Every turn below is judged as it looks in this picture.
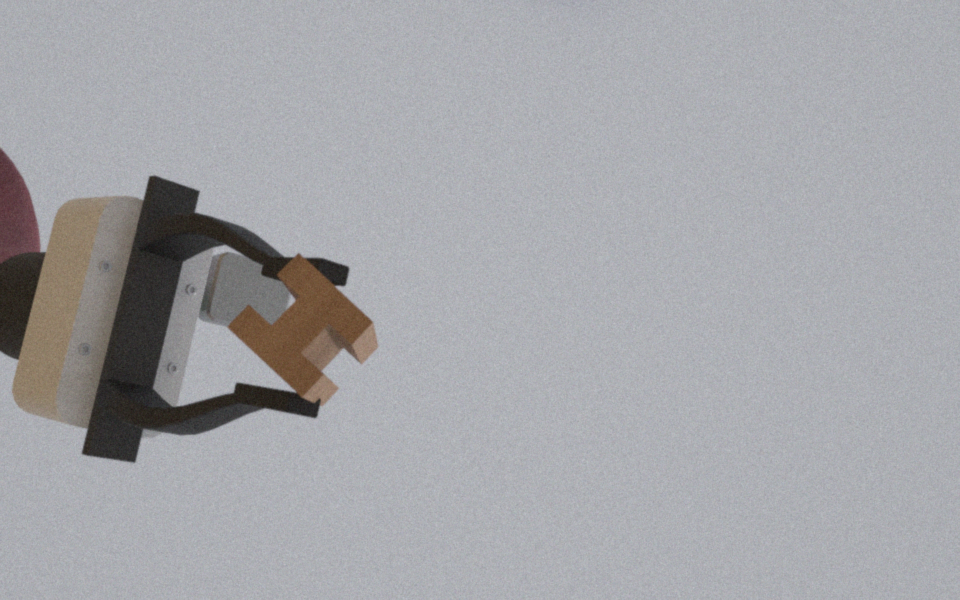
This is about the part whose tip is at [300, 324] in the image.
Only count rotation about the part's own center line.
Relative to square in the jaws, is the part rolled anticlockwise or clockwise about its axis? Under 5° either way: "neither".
clockwise
